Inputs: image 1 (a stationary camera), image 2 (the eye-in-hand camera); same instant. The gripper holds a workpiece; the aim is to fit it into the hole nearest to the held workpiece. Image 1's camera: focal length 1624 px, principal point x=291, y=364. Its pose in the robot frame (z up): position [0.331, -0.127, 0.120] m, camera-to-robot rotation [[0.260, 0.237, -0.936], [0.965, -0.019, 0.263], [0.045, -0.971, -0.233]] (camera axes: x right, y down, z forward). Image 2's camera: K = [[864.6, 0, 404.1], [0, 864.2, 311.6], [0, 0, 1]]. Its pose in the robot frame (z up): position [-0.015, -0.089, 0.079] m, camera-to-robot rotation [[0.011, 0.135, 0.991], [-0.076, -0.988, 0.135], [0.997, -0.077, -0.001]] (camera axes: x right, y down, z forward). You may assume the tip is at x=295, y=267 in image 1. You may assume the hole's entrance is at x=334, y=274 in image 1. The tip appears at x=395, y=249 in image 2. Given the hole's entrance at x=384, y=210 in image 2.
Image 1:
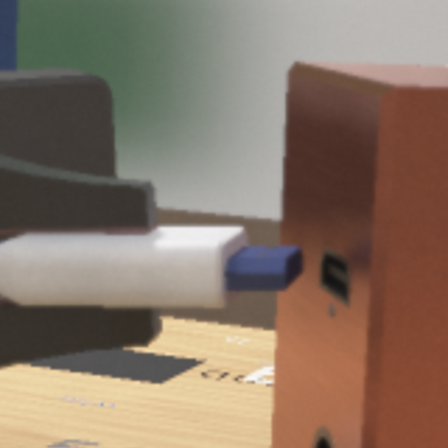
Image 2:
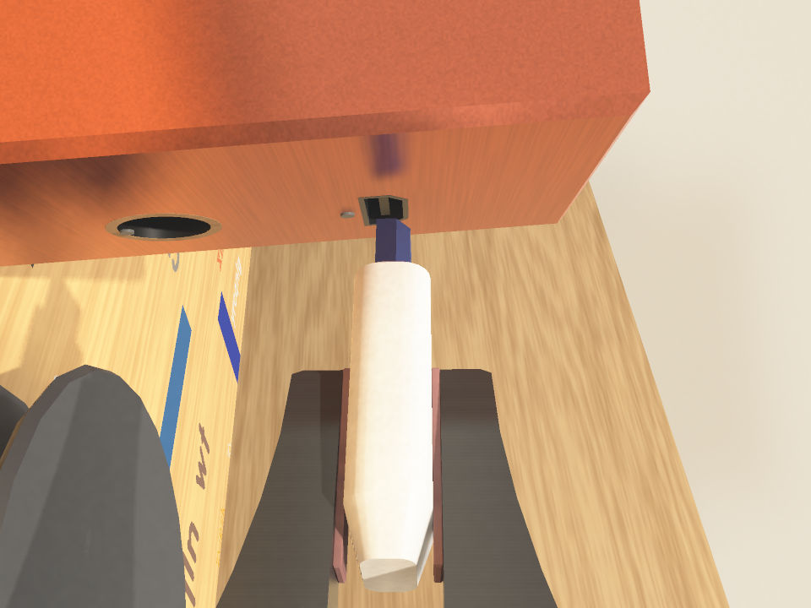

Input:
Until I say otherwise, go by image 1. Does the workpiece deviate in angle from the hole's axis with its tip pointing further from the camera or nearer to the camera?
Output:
Nearer

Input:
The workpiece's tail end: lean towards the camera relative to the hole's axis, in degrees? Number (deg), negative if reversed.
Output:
-27

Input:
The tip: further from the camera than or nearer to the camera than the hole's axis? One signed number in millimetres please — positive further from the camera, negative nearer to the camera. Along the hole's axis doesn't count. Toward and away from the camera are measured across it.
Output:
+0.6

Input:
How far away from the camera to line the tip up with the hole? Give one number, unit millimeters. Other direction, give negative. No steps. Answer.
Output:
-0.6

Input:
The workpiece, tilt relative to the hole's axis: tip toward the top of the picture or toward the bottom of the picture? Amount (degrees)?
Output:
1 degree down

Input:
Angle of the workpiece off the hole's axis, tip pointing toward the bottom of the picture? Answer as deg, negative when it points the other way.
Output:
+1
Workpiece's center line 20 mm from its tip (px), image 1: x=163, y=265
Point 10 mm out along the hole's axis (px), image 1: x=269, y=275
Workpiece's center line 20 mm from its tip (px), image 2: x=393, y=372
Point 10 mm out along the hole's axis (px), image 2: x=390, y=279
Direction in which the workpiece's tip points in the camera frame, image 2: [0.01, -0.83, 0.56]
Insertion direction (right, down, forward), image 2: [-0.08, -0.99, 0.14]
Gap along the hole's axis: 5.9 mm
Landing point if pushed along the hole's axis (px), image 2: x=392, y=208
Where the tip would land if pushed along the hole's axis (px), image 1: x=333, y=266

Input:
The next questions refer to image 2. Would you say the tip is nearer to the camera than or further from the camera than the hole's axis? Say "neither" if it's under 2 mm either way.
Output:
neither

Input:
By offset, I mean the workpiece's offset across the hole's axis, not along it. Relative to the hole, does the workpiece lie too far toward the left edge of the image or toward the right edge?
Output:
It lies too far toward the right edge.

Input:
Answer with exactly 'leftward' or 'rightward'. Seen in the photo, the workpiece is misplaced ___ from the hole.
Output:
rightward

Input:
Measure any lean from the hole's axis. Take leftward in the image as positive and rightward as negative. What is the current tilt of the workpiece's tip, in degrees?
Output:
-4°

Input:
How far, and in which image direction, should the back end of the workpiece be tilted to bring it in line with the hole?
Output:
4° to the right
